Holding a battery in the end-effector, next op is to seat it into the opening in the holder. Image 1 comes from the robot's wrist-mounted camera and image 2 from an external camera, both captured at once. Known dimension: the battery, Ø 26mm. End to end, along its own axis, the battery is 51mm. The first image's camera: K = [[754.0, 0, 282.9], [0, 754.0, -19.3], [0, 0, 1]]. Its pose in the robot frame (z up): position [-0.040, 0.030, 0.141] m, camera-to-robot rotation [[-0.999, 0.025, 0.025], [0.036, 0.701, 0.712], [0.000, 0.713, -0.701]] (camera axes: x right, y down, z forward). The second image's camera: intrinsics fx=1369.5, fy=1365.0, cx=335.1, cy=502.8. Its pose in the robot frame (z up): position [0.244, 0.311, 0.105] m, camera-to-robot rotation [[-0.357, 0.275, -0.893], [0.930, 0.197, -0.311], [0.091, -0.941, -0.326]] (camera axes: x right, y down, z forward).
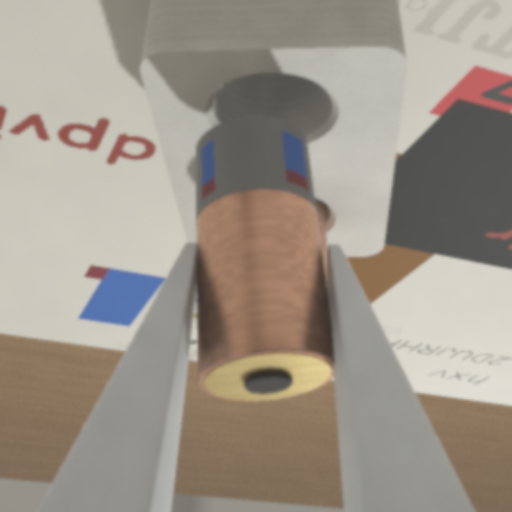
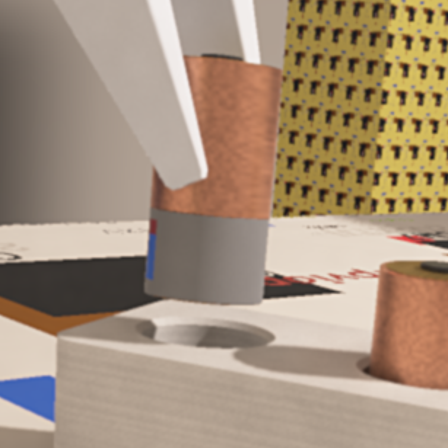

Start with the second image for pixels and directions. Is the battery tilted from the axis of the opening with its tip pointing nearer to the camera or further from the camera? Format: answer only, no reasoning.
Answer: nearer
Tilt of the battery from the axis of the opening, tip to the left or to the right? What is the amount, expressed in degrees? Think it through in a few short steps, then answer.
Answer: Tip at [203, 298]
50 mm back along its center line: [222, 62]
If it were straight, that would be at [217, 61]
The difference has a component of 4.3 px to the right
At about 4.79 px/mm, that's 4.3 / 4.79 = 0.9 mm
Its tail end leans asin(0.9 / 50) = 1° that way, so its tip points to the left
Answer: 1° left
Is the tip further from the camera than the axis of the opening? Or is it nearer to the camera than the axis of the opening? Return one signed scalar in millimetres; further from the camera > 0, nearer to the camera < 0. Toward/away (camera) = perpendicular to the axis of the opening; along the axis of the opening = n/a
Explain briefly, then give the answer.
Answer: The second image: tip at [203, 298], opening at [205, 332]
The first image: tip at [251, 147], opening at [272, 113]
Let g be the gap along the axis, d the offset away from the second image's camera, and s the offset to the right in the second image
s ≈ -0.9 mm
In the second image it looks 7.4 mm out along the axis: 0.98 g + 0.21 d = 7.4
In the first image it looks -4.7 mm across the axis (right is positive): 0.88 d + 0.48 s = -4.7
Solving: g = 8.6 mm, d = -4.8 mm
Answer: -4.8
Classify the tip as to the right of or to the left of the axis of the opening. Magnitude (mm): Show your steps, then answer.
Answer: Tip at [203, 298], opening at [205, 332]
Gap along the axis ≈ 8.6 mm
Pushed straight in, it lands at [201, 336]
Its miss has a component of 4.1 px to the left
Scale that way ≈ 4.49 px/mm
Offset = 4.1 / 4.49 = 0.9 mm
Answer: 0.9 mm left
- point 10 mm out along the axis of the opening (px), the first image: [272, 149]
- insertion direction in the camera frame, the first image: [0.00, -0.71, 0.70]
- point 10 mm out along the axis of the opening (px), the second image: [208, 288]
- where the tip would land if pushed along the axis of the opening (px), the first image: [252, 116]
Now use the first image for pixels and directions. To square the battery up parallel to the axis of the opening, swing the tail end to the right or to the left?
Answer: left
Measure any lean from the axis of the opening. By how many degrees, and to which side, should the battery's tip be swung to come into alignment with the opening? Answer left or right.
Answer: 5 degrees, right
